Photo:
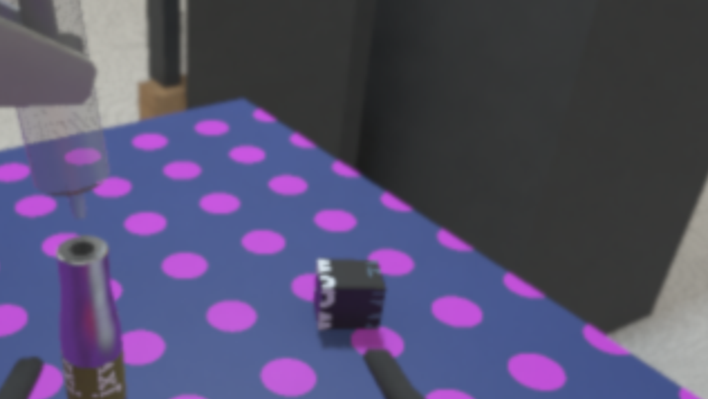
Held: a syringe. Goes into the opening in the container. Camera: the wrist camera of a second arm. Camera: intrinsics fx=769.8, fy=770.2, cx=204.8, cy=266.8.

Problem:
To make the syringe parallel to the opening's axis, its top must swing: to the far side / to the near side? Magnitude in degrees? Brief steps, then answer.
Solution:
If it were straight, the syringe would be seen about 60° from end-on
It's seen about 59° from end-on
Its top leans 60 - 59 = 1° to the near side, so its lower end points to the far side
So: 1° to the far side
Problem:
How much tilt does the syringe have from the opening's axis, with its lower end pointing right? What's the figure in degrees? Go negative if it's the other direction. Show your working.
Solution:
Lower end at [79, 215]
50 mm back along its center line: [40, 24]
If it were straight, that would be at [60, 20]
The difference has a component of 20.4 px left
At about 4.6 px/mm, that's 20.4 / 4.6 = 4.4 mm
Its top leans asin(4.4 / 50) = 5° that way, so its lower end points right
So: 5
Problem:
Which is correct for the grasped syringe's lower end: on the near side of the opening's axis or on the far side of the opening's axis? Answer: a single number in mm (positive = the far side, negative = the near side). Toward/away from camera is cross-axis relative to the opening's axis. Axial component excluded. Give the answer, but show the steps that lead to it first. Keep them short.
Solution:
Lower end at [79, 215], opening at [82, 248]
Gap along the axis ≈ 1.9 mm
Pushed straight in, it lands at [80, 221]
Its miss has a component of 26.8 px to the far side
Scale that way ≈ 2.07 px/mm
Offset = 26.8 / 2.07 = 12.9 mm
So: 12.9
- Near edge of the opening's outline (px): [82, 255]
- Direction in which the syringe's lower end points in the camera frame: [0.08, 0.80, 0.59]
